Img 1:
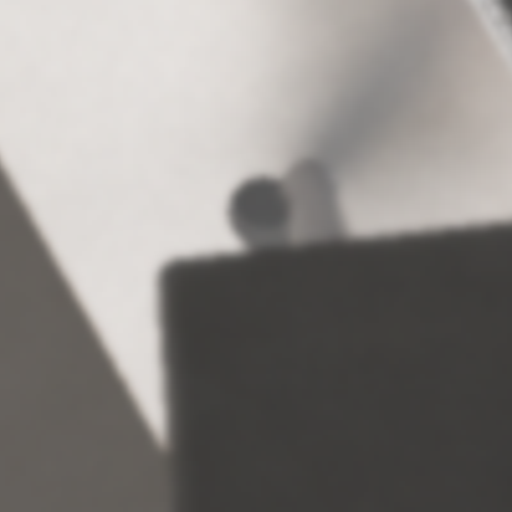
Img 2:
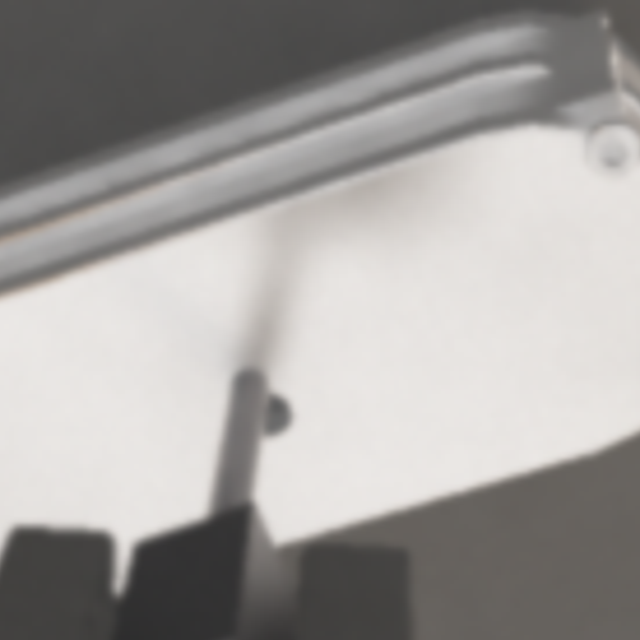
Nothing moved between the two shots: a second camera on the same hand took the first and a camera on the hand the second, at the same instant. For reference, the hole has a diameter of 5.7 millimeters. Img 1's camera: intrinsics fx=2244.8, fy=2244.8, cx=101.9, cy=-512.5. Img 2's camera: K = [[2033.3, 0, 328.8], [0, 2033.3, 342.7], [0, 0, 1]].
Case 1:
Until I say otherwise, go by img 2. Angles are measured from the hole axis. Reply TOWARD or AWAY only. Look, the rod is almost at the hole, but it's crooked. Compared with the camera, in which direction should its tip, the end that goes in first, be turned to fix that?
TOWARD
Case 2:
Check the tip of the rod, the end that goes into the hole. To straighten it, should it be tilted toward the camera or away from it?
Toward the camera
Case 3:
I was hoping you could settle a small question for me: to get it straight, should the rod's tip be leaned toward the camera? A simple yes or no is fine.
Yes
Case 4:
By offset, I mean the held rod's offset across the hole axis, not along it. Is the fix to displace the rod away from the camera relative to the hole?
Yes
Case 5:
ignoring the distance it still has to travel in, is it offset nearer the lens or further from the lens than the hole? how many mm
nearer the lens, 3.2 mm
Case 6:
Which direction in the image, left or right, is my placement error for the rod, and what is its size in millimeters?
Left, 2.4 mm
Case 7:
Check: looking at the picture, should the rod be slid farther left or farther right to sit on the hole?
Farther right
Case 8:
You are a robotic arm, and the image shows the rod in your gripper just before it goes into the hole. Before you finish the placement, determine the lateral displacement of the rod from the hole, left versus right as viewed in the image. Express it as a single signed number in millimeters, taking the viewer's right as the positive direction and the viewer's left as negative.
-2.4 mm
